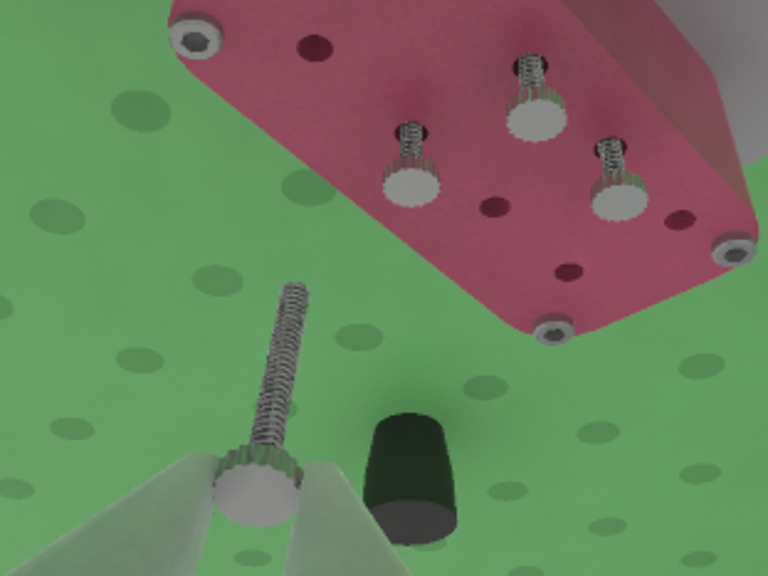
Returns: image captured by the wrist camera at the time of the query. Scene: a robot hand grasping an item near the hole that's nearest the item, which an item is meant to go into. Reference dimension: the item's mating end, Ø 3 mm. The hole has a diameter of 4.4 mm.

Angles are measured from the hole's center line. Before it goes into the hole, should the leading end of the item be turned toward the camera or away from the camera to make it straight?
toward
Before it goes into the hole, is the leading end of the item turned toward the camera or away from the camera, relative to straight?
away
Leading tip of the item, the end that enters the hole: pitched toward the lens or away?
Away
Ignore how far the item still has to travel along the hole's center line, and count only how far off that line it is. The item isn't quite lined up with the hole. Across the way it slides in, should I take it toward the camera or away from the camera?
toward
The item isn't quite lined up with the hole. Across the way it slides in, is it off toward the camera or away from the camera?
away
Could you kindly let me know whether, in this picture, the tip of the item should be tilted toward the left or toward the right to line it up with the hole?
The tip should be tilted toward the left.
